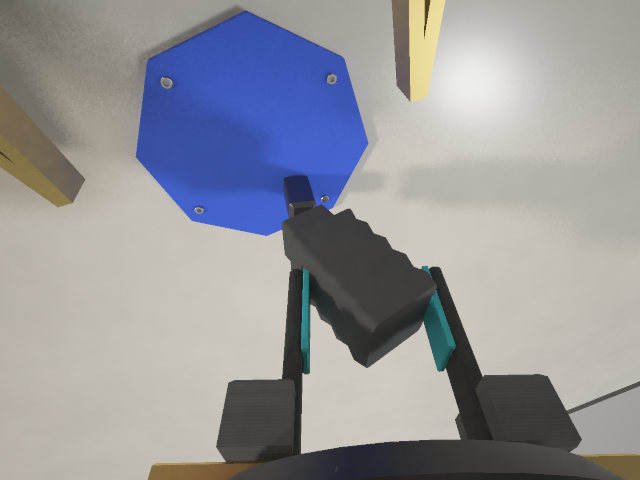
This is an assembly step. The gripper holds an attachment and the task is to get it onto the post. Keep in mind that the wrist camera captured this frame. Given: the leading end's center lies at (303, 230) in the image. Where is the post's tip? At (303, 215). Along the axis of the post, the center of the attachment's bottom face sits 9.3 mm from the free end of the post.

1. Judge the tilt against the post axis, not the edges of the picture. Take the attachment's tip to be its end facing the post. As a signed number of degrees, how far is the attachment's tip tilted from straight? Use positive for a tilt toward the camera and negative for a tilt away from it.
+6°
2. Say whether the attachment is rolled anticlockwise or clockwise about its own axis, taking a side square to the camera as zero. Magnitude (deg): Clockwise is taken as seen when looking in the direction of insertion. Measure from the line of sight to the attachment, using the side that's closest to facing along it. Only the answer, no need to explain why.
30° clockwise
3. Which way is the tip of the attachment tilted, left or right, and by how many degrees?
Left, 23 degrees
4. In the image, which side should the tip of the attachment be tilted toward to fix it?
Right
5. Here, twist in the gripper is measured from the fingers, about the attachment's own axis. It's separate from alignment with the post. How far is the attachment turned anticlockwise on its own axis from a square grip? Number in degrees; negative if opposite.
-1
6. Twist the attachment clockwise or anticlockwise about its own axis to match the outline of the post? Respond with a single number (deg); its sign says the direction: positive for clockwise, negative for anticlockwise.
3
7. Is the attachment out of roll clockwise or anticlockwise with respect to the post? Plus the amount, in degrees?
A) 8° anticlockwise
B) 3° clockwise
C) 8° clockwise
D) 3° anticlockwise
D
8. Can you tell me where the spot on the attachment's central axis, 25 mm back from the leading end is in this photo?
(343, 270)
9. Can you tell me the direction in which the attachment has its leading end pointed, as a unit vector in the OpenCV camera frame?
[-0.58, -0.57, 0.58]
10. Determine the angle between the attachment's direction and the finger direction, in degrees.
35
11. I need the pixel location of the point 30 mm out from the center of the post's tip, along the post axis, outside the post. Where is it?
(317, 268)
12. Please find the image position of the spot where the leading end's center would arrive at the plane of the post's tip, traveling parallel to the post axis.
(299, 215)
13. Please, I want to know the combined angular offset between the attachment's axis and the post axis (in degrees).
24
